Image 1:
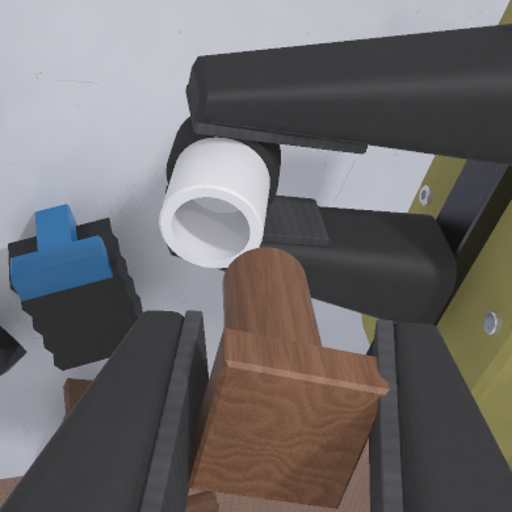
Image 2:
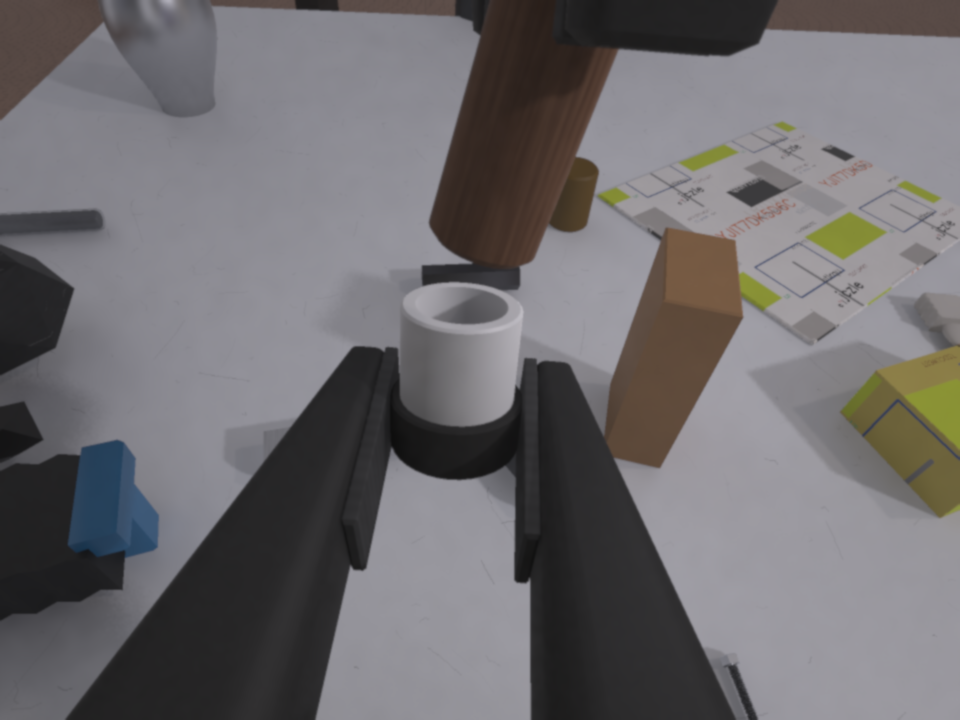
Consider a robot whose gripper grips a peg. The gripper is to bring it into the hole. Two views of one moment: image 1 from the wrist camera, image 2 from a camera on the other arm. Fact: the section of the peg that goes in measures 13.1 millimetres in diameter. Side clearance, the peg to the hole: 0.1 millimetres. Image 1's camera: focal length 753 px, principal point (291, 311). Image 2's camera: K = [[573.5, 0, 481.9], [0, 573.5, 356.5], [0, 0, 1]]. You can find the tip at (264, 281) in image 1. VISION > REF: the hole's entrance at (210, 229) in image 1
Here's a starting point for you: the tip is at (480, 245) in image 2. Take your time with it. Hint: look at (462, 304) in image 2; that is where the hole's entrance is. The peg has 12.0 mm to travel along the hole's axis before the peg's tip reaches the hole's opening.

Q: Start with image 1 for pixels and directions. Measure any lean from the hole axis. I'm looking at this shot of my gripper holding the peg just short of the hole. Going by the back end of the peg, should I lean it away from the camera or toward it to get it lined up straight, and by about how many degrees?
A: Away from the camera, 14°
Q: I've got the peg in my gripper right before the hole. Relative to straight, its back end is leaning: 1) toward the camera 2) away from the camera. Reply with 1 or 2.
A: 1
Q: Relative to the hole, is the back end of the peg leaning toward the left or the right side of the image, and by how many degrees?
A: Toward the right side, 6 degrees
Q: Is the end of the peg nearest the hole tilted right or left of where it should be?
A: left
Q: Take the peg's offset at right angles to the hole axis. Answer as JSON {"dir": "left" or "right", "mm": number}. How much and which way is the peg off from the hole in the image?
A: {"dir": "right", "mm": 10.0}
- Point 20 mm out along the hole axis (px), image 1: (192, 311)
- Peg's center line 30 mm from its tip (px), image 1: (280, 399)
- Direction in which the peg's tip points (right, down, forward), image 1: [-0.10, -0.52, 0.85]
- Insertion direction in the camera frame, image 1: [0.06, -0.69, 0.73]
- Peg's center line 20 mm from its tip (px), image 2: (540, 66)
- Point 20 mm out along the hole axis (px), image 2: (470, 159)
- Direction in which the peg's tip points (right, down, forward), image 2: [-0.30, 0.78, 0.54]
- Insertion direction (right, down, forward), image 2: [-0.07, 0.88, 0.48]
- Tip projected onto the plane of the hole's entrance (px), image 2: (473, 335)
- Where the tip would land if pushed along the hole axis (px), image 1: (270, 234)
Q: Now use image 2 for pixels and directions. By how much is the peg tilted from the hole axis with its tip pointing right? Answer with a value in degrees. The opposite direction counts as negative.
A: -14
